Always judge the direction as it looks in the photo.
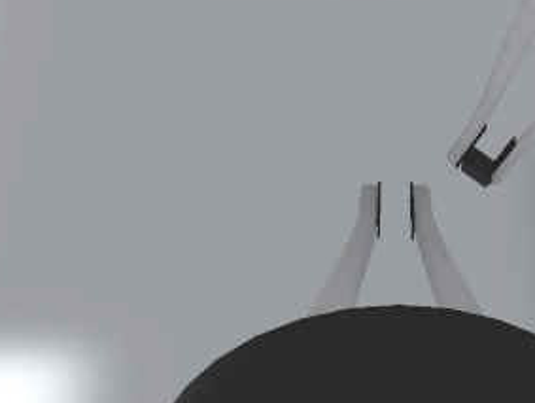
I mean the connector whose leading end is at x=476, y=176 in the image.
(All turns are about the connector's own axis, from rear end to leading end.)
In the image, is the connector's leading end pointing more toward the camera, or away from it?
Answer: Toward
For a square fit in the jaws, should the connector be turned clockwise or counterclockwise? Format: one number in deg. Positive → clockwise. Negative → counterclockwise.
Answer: -8
